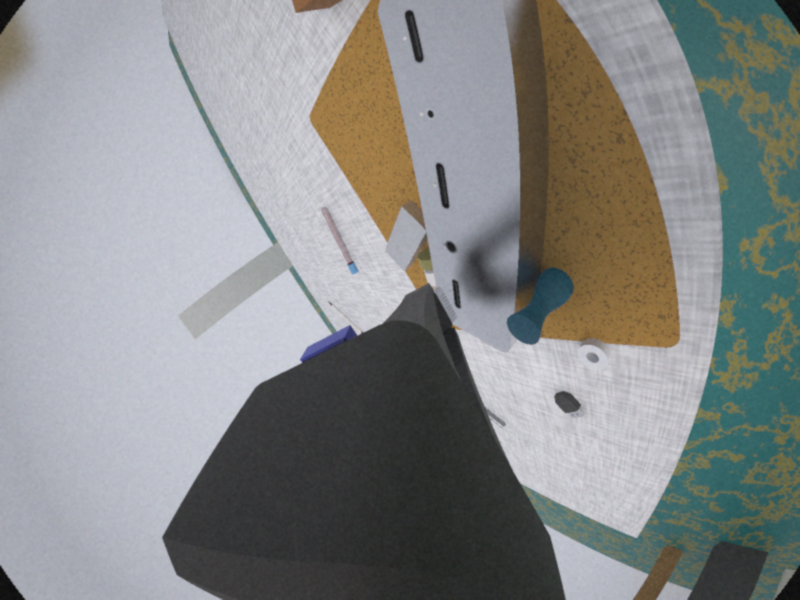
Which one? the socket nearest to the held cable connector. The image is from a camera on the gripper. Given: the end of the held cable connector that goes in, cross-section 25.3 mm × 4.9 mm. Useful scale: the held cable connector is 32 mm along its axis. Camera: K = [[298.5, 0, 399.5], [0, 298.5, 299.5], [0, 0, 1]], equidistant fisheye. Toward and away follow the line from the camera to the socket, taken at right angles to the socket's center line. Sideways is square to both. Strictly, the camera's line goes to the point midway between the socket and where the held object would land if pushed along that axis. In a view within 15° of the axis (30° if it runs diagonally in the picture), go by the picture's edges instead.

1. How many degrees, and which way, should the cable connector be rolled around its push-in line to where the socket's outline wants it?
28° clockwise.
